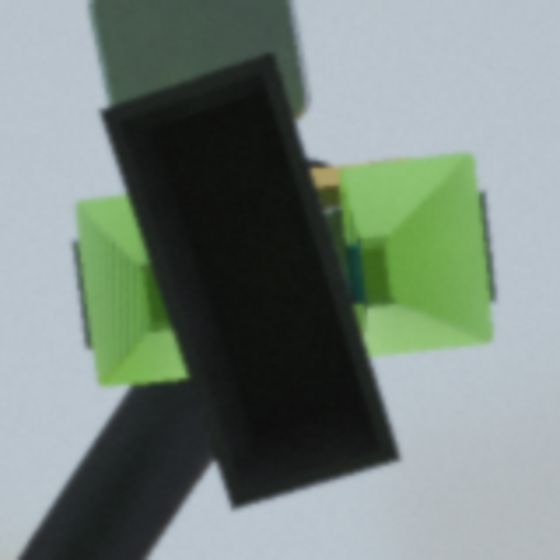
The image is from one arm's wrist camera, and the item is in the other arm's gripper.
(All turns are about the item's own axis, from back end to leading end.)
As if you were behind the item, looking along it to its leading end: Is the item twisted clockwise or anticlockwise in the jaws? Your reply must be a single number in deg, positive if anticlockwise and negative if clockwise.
-11

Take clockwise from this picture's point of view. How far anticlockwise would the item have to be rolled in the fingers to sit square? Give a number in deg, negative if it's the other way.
-11

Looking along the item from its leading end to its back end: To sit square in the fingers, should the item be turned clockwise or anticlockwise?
Clockwise
